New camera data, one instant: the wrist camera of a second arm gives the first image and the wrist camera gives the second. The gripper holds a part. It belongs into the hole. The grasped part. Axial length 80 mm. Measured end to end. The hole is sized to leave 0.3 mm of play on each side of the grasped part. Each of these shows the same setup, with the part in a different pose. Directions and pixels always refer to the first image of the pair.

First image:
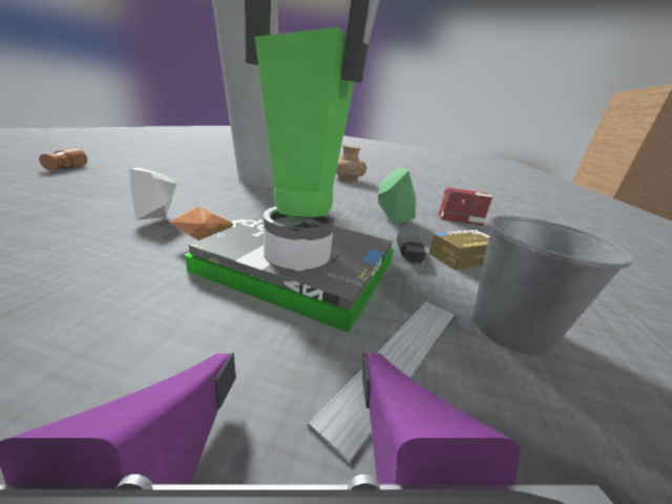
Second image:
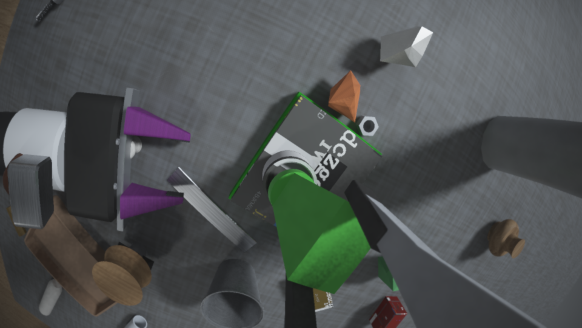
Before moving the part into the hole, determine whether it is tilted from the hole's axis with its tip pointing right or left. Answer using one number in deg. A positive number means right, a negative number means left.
2
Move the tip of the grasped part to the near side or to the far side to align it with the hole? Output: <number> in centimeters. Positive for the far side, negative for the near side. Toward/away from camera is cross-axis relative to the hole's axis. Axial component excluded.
0.1
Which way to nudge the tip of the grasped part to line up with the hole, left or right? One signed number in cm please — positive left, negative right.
0.2
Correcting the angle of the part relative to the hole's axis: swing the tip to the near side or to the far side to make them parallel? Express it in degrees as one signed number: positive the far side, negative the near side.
10

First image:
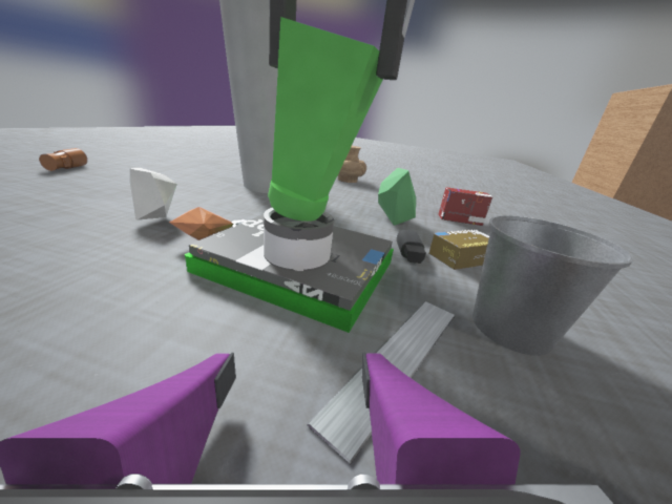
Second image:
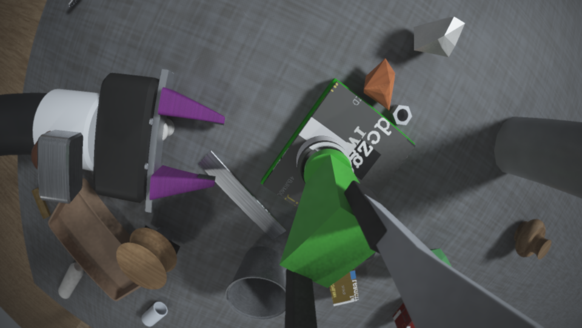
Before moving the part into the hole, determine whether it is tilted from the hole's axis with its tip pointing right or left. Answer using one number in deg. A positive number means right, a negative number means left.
-11
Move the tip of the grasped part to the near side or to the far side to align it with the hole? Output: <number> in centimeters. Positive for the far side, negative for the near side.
-0.1
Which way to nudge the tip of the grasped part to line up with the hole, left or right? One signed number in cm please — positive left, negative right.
-0.3
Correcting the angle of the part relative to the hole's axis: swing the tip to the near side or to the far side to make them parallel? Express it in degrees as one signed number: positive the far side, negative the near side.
-4

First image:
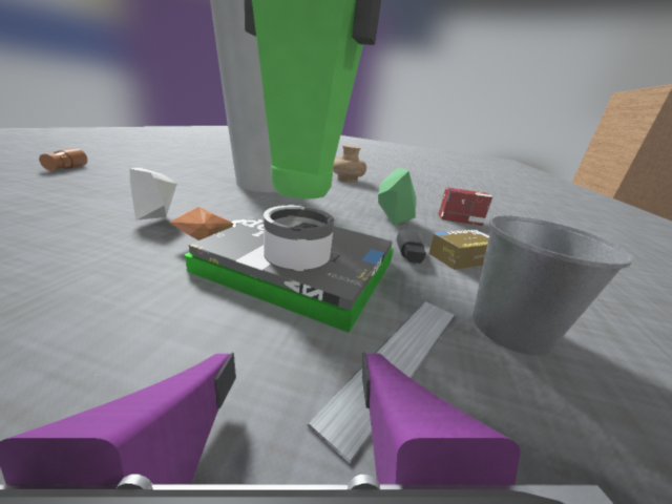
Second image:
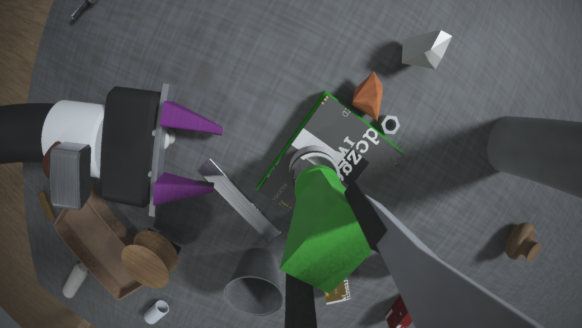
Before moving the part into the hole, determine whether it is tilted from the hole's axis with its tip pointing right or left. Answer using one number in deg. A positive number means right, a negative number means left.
0
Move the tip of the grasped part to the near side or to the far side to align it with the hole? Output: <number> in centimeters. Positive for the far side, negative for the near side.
0.0
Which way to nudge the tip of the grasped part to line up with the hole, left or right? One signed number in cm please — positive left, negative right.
0.0
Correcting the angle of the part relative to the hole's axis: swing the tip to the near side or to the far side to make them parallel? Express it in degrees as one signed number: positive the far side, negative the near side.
0

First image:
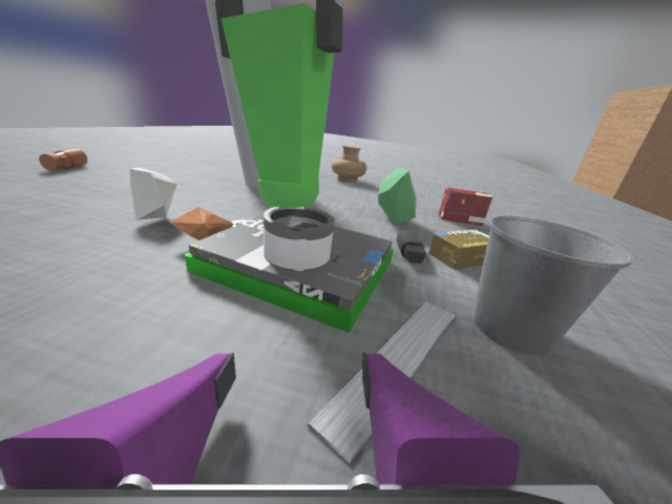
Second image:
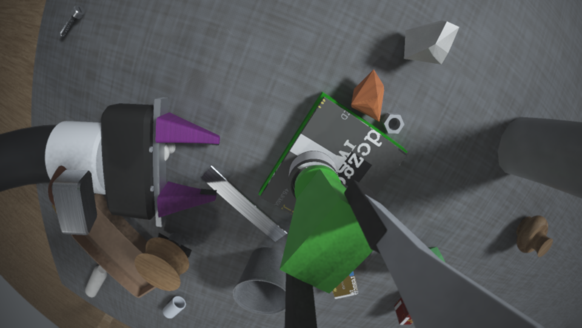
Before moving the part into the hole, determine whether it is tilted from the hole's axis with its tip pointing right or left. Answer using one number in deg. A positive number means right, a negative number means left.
6
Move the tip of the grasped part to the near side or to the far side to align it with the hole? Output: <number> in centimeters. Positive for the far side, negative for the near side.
-0.1
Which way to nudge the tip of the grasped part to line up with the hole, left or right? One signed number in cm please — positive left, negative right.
-0.6
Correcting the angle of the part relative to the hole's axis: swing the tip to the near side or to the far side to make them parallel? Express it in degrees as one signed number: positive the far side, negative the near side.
3

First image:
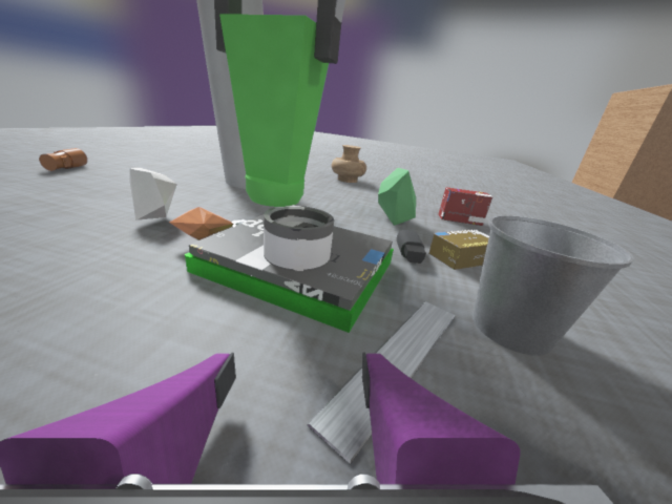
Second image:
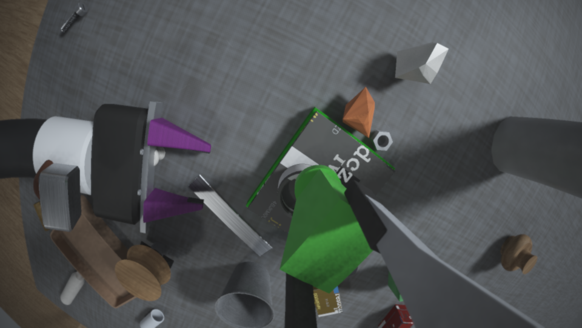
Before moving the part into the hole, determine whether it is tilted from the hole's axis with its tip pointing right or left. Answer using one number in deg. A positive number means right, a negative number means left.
0
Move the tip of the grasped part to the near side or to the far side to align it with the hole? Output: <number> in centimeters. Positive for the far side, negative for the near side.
-0.8
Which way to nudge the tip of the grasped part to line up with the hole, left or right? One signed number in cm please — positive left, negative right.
-1.4
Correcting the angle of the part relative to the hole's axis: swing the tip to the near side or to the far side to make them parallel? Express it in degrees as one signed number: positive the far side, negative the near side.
0

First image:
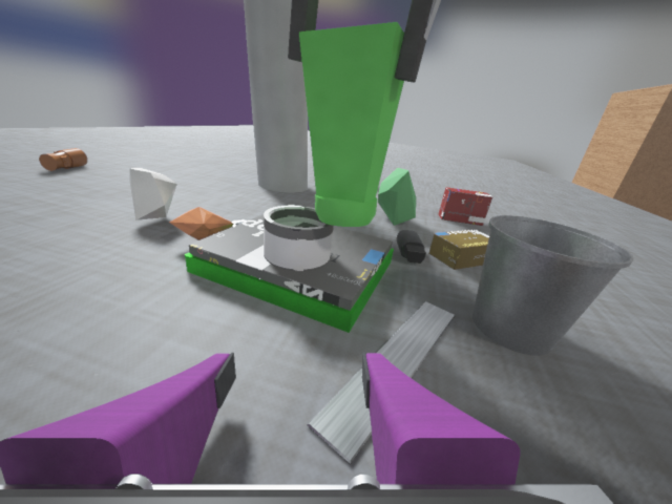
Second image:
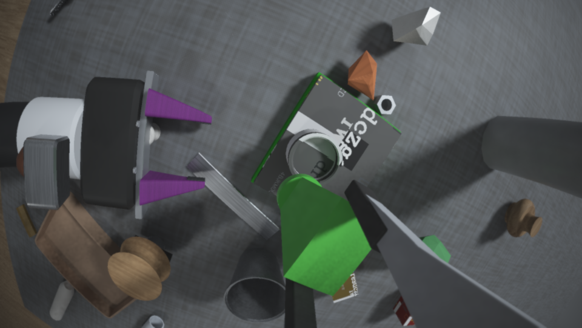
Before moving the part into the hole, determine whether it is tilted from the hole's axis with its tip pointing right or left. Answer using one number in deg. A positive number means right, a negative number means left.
3
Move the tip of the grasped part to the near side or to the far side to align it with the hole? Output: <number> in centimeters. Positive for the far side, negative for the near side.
1.0
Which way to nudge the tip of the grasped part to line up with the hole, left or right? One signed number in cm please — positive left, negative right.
2.4
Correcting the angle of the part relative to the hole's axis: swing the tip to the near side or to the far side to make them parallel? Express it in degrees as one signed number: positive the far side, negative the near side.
5
